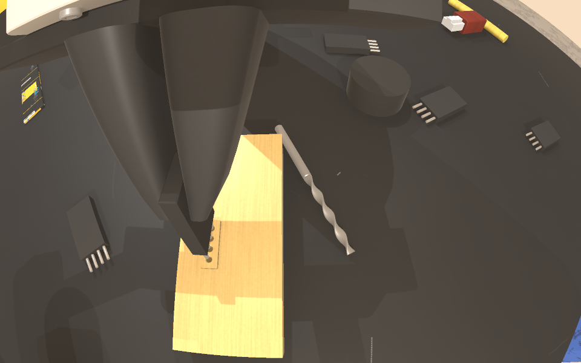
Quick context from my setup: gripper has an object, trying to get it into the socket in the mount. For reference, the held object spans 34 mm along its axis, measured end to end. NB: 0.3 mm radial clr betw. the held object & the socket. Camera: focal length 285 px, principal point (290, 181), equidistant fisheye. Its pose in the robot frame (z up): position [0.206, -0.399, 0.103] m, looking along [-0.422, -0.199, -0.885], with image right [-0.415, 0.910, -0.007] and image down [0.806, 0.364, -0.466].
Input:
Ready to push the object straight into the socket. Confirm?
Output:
Not yet. Tilt the object's upper end 10° toward the bottom of the picture, pivoting on its bottom. Then slide it straight in.
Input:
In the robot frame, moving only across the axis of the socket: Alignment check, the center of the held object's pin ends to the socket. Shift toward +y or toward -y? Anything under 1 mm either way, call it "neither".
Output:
neither
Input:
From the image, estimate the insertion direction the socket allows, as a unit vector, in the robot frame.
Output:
[0.00, 0.00, -1.00]
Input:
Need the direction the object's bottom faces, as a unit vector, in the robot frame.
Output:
[0.17, 0.07, -0.98]
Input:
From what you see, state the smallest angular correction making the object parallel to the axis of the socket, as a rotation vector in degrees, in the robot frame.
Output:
[-4, 10, 0]
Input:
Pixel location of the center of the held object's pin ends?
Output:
(209, 242)
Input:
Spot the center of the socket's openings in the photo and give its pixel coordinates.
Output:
(210, 243)
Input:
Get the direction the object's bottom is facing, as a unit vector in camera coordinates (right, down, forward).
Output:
[0.00, 0.62, 0.79]
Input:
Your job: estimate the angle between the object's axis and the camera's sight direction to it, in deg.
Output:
30°
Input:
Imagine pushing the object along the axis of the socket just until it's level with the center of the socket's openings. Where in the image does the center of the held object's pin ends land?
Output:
(210, 243)
